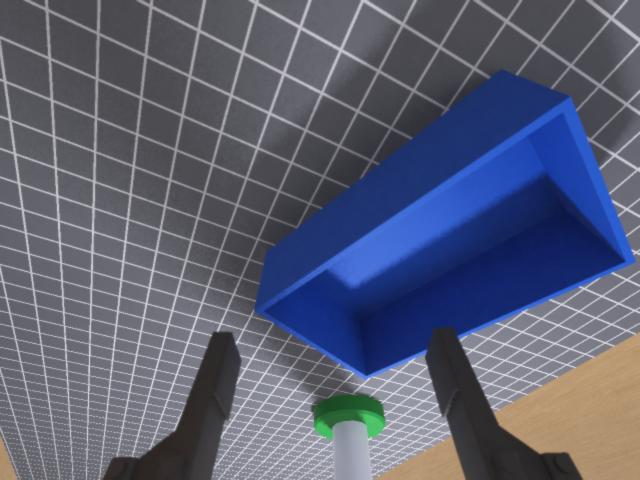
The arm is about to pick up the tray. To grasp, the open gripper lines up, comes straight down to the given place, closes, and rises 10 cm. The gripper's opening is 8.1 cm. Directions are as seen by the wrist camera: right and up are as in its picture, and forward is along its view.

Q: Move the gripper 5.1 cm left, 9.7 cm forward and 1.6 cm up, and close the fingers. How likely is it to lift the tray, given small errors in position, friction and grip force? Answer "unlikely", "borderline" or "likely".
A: likely

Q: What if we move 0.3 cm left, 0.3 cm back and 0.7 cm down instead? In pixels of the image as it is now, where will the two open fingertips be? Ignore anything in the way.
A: (227, 366) and (423, 363)

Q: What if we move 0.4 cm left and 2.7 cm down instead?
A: (227, 410) and (418, 408)

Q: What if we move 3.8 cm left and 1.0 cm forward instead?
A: (159, 338) and (336, 335)

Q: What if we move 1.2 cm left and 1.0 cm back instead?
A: (200, 354) and (406, 351)

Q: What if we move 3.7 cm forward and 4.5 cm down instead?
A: (255, 406) and (404, 404)

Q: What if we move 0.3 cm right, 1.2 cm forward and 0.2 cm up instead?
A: (251, 332) and (426, 329)

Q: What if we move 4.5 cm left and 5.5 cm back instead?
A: (1, 421) and (324, 416)
